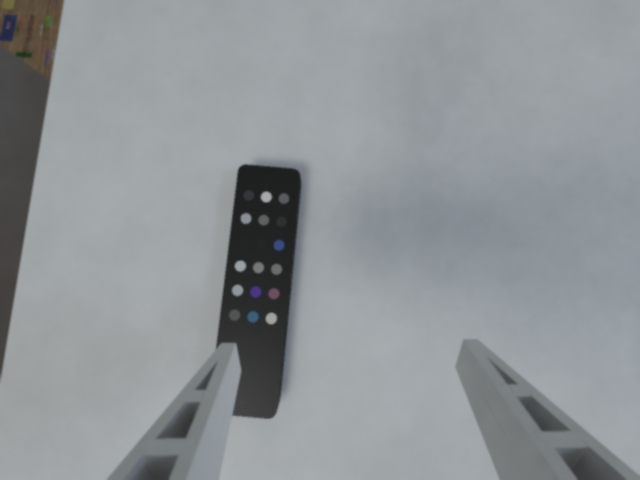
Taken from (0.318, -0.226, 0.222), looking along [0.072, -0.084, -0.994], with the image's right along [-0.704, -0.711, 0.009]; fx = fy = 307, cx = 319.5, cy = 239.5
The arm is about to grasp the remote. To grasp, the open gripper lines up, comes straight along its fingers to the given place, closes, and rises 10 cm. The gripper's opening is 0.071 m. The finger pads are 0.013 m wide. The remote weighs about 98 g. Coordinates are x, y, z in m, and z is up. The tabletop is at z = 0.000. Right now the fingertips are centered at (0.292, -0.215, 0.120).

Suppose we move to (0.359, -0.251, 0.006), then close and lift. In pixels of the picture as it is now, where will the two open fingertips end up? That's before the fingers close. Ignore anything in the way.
(251, 209) and (351, 208)

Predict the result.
A finger hits the remote on the way in.

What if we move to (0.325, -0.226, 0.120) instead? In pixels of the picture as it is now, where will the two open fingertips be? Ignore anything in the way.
(192, 260) and (406, 257)

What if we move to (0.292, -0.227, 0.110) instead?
(269, 325) and (468, 322)

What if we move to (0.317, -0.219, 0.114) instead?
(201, 292) and (406, 289)

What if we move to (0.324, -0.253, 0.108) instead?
(261, 211) and (449, 209)

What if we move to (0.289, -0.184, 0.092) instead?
(203, 400) and (380, 397)

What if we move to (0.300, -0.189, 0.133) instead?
(136, 419) and (396, 414)
